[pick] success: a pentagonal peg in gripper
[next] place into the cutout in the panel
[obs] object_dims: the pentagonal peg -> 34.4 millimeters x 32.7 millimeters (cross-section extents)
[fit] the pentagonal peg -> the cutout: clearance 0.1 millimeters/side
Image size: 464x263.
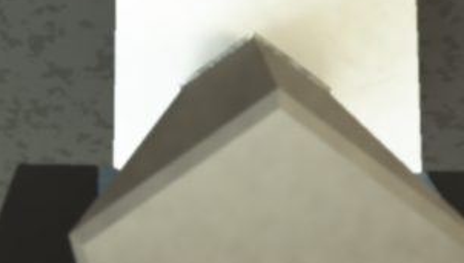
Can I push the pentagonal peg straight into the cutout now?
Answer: Yes. It's lined up and straight, so slide it straight in.
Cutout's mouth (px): (253, 110)
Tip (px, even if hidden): (254, 111)
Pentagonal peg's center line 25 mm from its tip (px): (255, 124)

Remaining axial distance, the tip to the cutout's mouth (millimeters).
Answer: Hard to tell from nearly end-on: roughly 0 to 11 mm. A look from the side would help.
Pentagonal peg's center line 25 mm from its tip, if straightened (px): (255, 124)
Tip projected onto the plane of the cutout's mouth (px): (254, 111)
